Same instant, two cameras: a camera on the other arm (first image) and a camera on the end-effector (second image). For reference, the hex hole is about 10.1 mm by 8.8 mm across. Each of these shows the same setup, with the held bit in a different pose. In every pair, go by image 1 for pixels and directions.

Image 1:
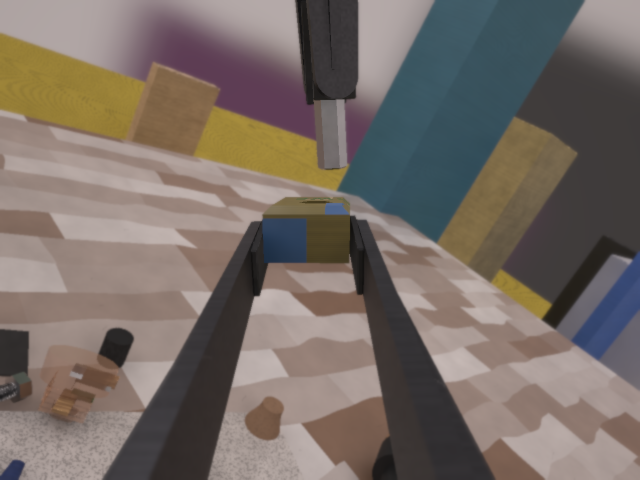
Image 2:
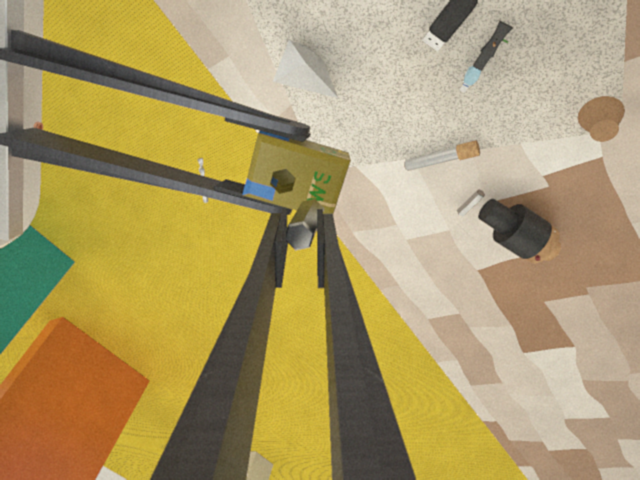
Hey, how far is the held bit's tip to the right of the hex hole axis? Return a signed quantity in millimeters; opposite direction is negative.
5.2
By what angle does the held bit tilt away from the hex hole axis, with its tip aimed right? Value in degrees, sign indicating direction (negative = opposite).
3
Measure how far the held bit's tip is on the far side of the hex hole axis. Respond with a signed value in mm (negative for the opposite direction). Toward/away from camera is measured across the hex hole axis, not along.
12.4
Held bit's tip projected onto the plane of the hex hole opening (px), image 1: (332, 198)
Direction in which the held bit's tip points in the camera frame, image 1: [0.06, 0.96, 0.28]

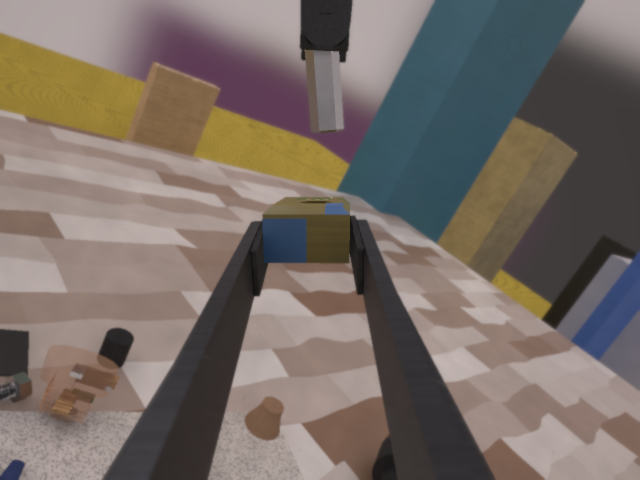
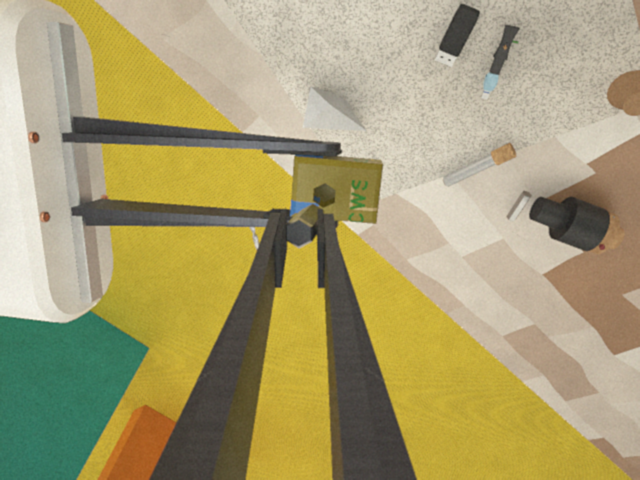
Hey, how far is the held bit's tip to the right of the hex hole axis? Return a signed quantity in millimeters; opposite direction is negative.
3.5
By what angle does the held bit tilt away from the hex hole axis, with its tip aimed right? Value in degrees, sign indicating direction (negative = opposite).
4
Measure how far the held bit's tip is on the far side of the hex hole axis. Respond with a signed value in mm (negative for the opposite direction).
-3.1
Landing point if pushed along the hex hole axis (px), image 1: (327, 203)
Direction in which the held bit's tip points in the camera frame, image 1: [0.08, 0.97, 0.24]

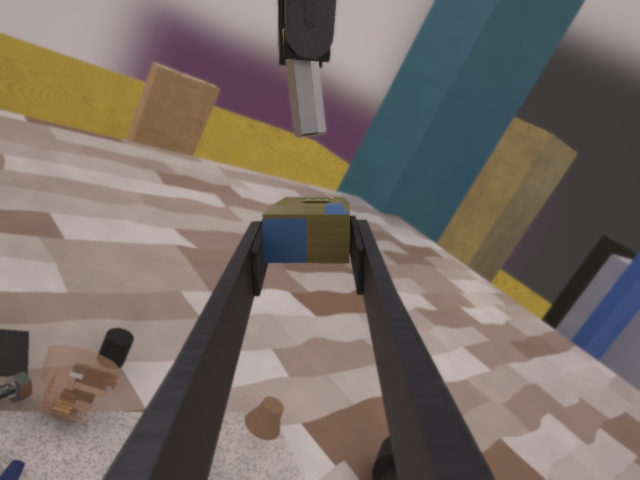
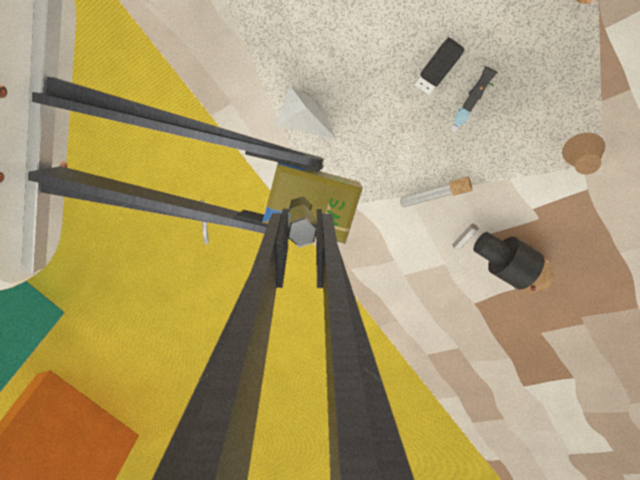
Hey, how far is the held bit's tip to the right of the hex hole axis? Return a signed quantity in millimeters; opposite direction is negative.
-1.5
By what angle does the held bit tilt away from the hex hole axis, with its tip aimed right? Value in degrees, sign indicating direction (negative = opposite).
6
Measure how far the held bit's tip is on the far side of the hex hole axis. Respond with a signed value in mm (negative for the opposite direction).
0.1
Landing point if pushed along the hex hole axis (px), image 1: (310, 202)
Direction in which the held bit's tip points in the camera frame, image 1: [0.11, 0.98, 0.15]

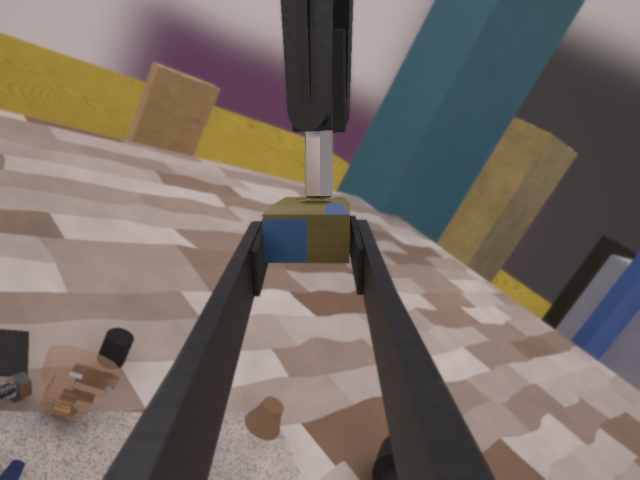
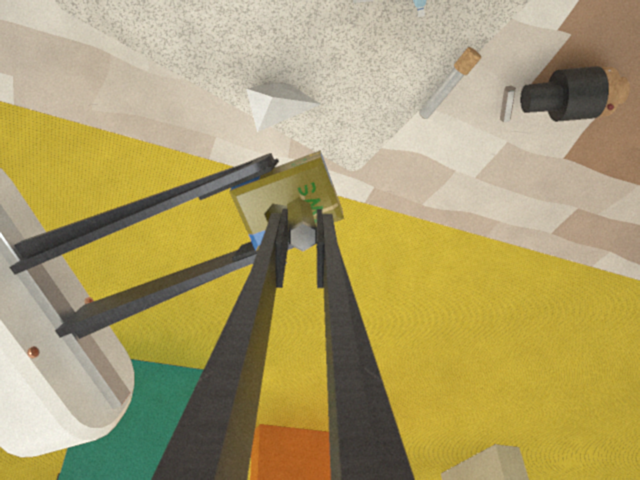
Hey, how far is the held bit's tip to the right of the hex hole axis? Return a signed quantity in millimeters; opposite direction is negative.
0.8
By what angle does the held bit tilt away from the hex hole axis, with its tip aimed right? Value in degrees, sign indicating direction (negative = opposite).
0
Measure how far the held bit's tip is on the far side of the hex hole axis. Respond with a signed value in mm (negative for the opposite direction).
7.9
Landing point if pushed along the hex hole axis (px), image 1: (318, 200)
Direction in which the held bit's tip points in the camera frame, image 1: [0.00, 1.00, 0.09]

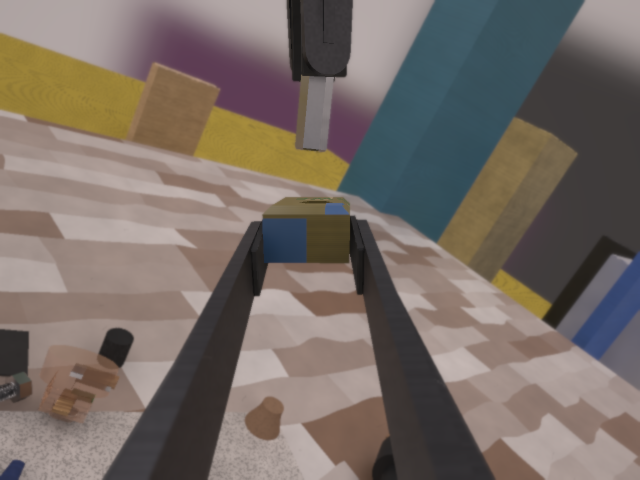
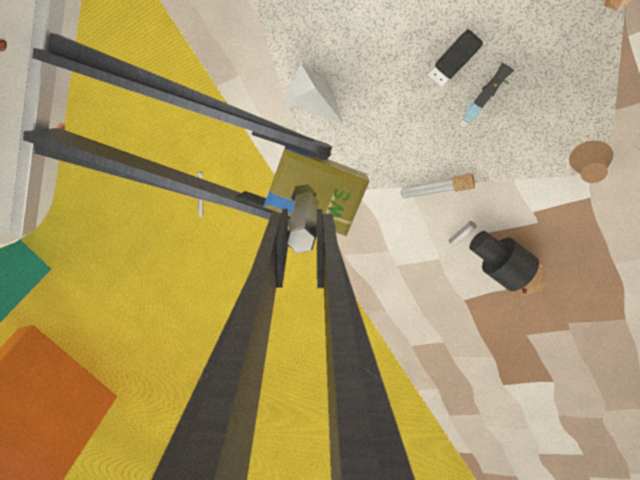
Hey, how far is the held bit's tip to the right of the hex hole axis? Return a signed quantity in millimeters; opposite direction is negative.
-1.5
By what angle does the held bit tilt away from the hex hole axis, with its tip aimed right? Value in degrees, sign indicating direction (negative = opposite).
-6
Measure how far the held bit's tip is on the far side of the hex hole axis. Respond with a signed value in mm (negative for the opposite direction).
0.7
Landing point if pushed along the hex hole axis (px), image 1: (310, 202)
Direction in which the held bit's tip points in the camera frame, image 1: [-0.10, 0.98, 0.17]
